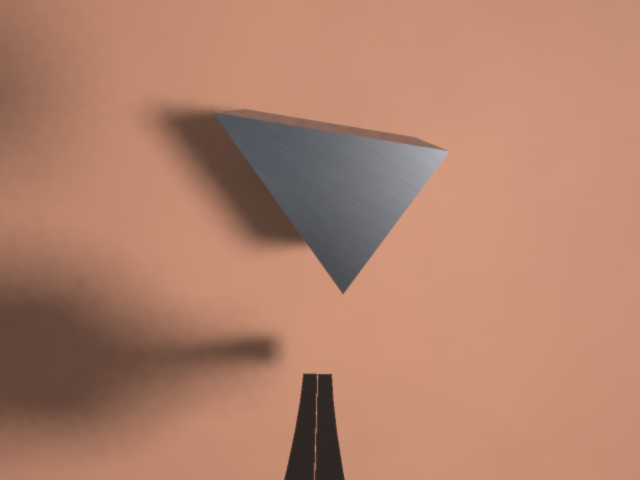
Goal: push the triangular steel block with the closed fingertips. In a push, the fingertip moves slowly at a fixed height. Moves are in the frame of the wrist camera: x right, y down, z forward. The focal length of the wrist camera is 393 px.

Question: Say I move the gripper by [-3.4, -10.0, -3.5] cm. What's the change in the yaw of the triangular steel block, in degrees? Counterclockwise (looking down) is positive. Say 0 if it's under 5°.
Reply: 0

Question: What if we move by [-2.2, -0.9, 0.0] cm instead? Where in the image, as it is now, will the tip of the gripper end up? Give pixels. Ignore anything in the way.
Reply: [252, 359]

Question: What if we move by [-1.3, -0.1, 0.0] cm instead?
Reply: [278, 382]

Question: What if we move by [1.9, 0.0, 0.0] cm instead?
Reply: [372, 386]

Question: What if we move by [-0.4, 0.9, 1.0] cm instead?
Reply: [305, 402]
